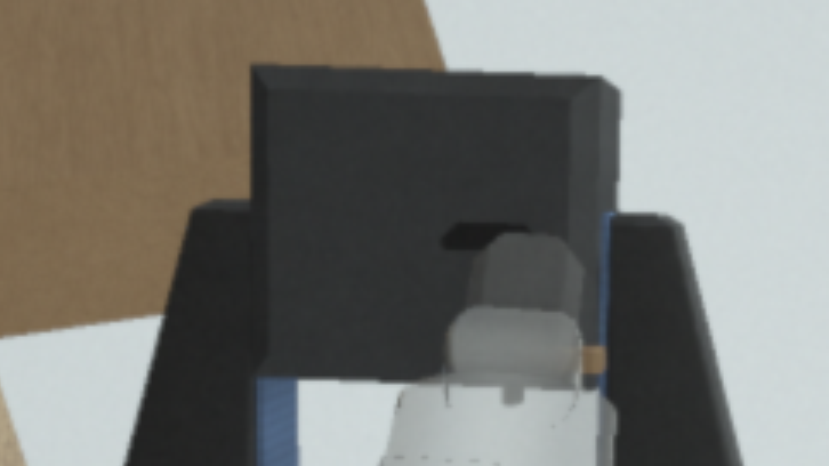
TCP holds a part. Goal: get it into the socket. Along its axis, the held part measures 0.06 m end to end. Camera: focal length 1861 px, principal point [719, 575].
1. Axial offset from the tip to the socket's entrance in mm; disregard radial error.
Can't tell exactly from nearly end-on: about 15 to 33 mm. A look from the side would settle it.

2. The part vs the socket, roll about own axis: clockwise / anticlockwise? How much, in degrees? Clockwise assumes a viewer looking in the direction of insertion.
4° clockwise
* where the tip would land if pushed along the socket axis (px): [574, 242]

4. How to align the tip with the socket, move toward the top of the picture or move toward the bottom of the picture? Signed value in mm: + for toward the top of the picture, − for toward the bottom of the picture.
0
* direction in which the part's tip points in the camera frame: [0.00, -0.65, 0.76]
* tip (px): [531, 240]

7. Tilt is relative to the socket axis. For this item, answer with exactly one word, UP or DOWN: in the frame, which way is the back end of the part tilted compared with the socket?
DOWN

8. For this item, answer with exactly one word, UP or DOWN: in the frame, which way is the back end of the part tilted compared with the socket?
DOWN

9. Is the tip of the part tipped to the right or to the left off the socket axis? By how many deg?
3° left

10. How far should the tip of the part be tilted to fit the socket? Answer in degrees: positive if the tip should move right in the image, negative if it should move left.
+3°
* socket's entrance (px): [490, 237]
